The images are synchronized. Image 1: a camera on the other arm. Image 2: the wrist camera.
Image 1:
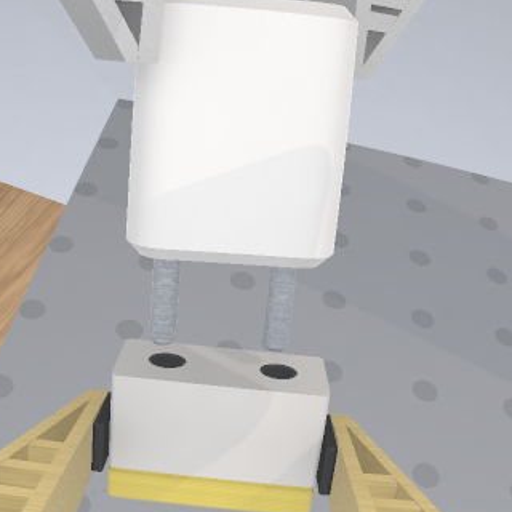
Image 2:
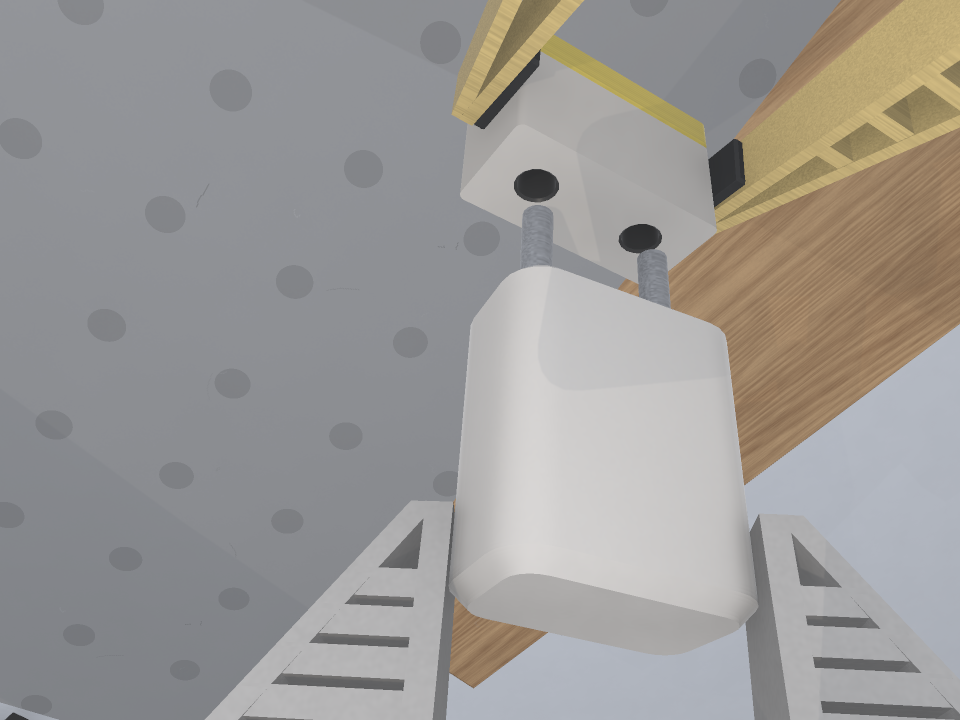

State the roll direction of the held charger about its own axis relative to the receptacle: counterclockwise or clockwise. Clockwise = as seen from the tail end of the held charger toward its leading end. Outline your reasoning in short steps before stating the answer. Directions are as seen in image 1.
Across its leading end, its midline runs from (149, 340) to (286, 348)
Matched to the receptacle, that would run from (149, 337) to (287, 351)
So it's rolled about 7° counterclockwise
So: counterclockwise

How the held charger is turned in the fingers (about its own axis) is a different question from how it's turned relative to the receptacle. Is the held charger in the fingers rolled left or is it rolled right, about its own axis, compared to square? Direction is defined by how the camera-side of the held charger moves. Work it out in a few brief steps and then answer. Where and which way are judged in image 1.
Across its leading end, its midline runs from (149, 340) to (286, 348)
Square in the fingers, that would run from (156, 352) to (274, 336)
So it's rolled about 27° left
So: left

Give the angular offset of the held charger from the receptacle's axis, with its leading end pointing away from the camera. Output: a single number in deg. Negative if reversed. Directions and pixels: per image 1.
0
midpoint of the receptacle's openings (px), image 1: (222, 366)
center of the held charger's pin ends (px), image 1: (218, 344)
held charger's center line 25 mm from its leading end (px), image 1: (231, 197)
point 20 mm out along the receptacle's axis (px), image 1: (233, 251)
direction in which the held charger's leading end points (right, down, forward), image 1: [-0.07, 0.94, 0.34]
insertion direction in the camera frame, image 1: [-0.07, 0.94, 0.34]
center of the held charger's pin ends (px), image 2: (596, 235)
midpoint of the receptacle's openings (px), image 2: (589, 213)
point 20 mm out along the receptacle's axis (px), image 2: (591, 321)
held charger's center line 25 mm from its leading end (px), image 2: (598, 378)
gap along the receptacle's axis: 3.9 mm
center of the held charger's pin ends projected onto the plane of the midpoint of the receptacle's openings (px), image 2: (595, 216)
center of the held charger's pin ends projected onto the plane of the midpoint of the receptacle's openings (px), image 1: (216, 365)
